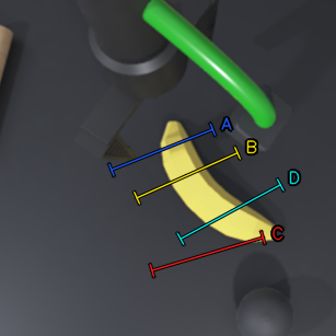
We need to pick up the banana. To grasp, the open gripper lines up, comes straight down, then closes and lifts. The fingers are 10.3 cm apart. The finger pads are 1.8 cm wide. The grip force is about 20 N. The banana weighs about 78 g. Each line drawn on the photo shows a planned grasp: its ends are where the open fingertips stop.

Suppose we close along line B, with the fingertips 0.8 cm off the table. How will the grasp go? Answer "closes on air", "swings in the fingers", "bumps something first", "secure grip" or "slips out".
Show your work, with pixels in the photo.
Open fingertips: (136, 197) and (237, 152)
Way in: clear.
The fingers overlap it by 2.1 cm from their tips.
Width at the pads: 3.4 cm
Once gripped, the pads press on it about 5° from head-on.
Weight: about 78 g
Center of mass: (206, 189), 2.1 cm horizontally from the middle of where it's gripped
The pads can hold that.
Answer: secure grip
